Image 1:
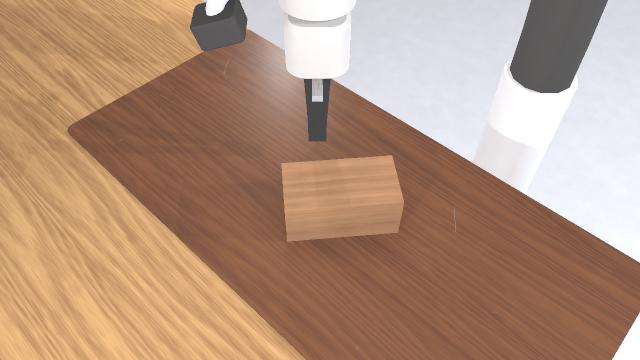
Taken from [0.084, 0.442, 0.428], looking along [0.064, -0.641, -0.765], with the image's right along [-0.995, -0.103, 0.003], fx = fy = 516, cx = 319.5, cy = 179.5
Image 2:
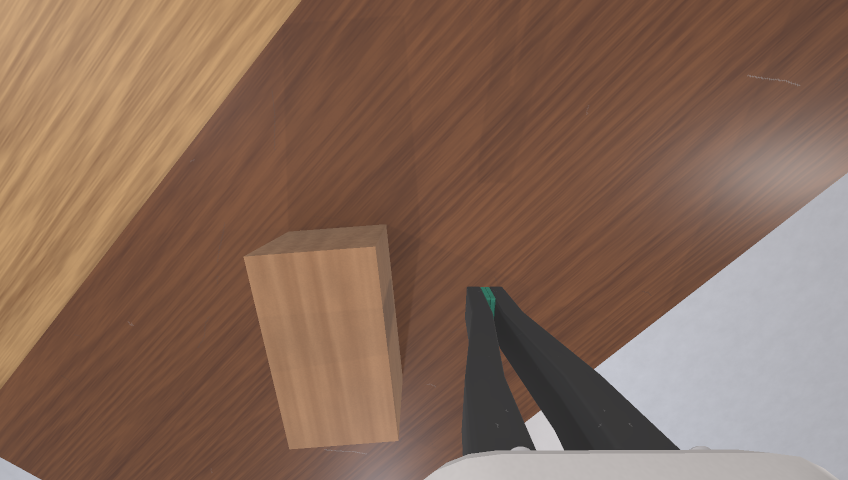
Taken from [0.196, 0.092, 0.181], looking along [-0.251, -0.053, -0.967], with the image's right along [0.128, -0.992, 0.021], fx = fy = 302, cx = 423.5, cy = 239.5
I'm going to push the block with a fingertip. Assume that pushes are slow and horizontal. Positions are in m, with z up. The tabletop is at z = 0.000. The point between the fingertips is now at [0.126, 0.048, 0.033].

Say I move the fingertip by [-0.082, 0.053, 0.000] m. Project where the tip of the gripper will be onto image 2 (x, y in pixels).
[372, 417]

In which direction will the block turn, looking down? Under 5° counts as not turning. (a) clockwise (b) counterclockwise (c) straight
a

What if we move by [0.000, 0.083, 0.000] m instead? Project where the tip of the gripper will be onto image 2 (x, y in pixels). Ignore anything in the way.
[327, 286]

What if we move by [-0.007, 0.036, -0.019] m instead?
[416, 292]

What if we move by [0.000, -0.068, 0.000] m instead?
[605, 316]

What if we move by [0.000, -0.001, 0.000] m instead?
[485, 303]

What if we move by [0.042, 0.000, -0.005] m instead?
[495, 226]

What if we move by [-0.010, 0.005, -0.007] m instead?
[468, 312]

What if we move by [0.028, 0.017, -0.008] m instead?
[459, 245]

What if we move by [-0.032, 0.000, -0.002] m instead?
[472, 352]
